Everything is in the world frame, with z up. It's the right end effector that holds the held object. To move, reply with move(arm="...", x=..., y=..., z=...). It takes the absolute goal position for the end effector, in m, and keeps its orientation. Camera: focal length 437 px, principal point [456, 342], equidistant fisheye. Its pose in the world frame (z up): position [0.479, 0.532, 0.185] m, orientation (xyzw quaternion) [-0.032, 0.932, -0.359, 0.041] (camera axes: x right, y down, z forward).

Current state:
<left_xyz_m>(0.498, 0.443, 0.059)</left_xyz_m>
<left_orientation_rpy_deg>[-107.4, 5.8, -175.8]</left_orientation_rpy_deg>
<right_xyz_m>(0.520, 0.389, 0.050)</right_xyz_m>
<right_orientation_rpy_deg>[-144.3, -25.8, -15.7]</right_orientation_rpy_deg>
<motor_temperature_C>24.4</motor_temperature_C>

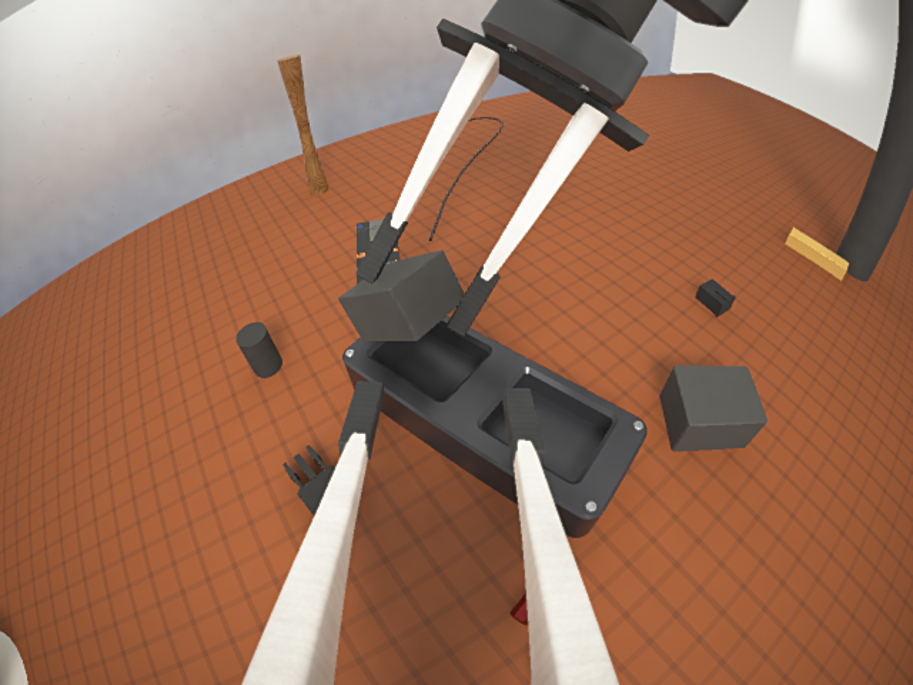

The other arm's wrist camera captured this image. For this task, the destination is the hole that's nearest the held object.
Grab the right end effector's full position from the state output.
(0.520, 0.389, 0.050)

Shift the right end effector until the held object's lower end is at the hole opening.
move(arm="right", x=0.513, y=0.397, z=0.036)

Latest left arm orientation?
[-107.4, 5.8, -175.8]
